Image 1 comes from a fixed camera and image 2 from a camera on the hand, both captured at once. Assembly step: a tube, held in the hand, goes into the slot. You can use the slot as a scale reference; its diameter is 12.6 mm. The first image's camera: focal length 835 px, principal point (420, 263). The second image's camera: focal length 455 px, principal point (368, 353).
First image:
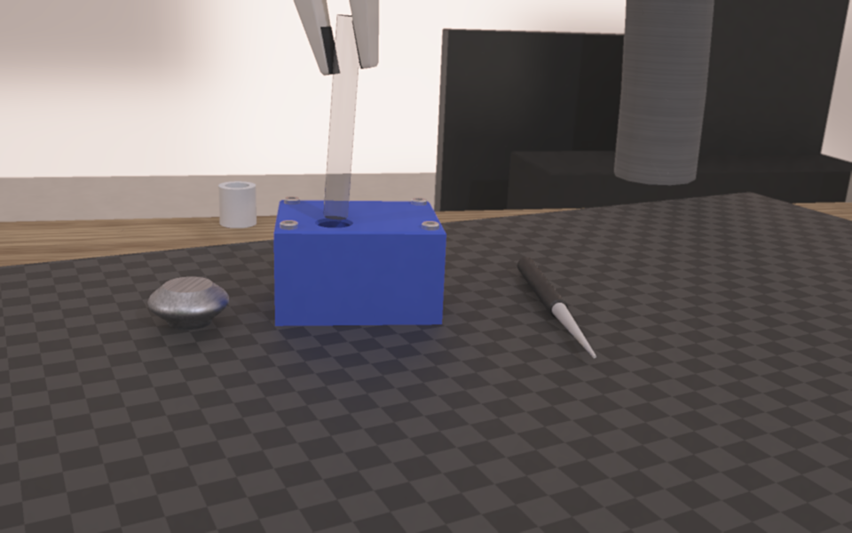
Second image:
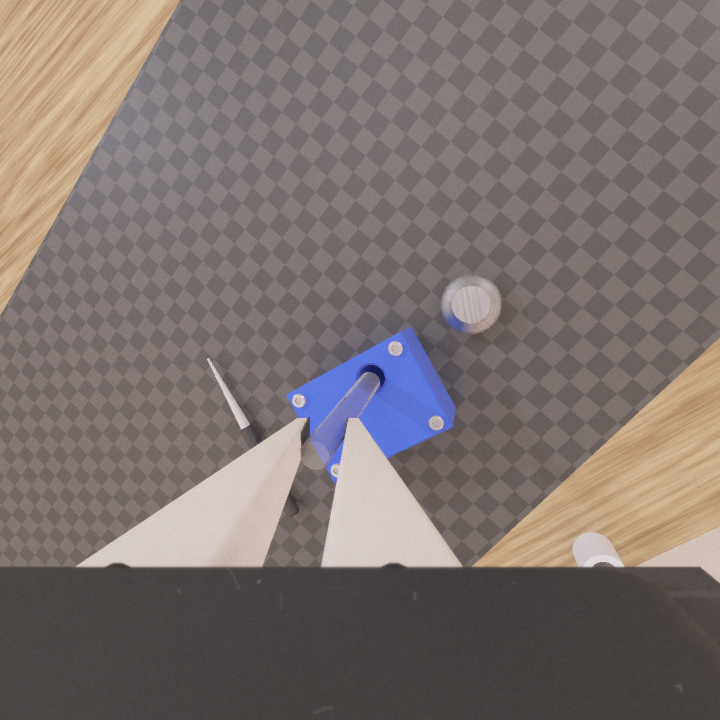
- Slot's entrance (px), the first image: (334, 222)
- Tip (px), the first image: (335, 217)
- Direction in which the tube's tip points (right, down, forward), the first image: [-0.09, 0.97, 0.21]
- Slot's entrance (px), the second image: (371, 378)
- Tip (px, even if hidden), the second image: (370, 381)
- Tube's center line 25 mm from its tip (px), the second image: (356, 399)
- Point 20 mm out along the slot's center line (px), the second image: (360, 386)
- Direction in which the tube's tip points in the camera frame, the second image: [0.23, -0.24, 0.94]
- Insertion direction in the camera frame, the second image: [0.22, -0.12, 0.97]
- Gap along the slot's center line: 1.8 mm
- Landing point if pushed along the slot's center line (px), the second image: (371, 380)
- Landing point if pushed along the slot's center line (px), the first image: (335, 222)
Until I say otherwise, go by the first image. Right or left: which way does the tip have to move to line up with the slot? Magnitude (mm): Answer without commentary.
0.5 mm left
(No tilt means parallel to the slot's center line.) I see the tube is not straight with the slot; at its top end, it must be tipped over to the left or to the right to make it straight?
It must be tipped to the left.
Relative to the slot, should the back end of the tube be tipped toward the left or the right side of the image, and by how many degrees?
Toward the left side, 4 degrees
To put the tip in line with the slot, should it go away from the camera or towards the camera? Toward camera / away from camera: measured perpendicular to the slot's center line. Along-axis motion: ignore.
Towards
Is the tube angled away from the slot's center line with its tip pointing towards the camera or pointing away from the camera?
Towards
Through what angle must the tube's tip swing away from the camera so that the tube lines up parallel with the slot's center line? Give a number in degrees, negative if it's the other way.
6
